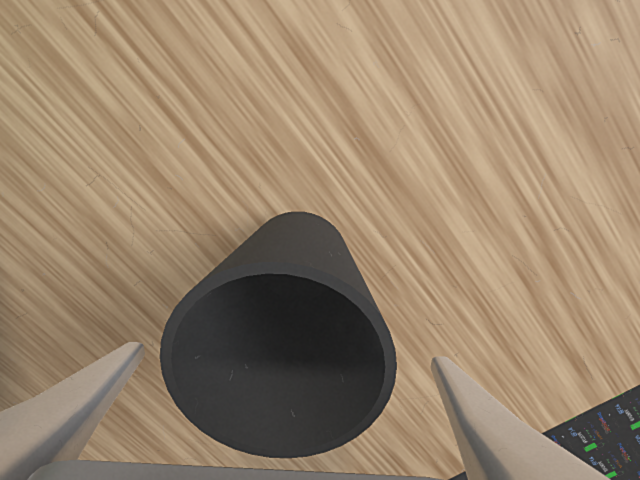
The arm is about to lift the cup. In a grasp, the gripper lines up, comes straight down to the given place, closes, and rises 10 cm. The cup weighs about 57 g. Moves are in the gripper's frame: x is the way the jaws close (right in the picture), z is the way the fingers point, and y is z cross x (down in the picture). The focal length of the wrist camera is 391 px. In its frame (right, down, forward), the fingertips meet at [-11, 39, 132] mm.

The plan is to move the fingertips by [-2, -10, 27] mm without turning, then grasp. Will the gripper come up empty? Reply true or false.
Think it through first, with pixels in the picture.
Open fingertips: [167, 287] and [413, 299]
Their height above the table: 47 mm
Way in: clear.
The fingers overlap it by 40 mm from their tips.
Width at the pads: 70 mm
Once gripped, the pads press on it head-on.
Weight: about 57 g
Center of mass: [291, 297], 5 mm horizontally from the middle of where it's gripped
The pads can hold that.
Answer: false

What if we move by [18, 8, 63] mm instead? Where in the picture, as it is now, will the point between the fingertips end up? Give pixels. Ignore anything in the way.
[336, 292]

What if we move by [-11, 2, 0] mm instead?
[254, 360]
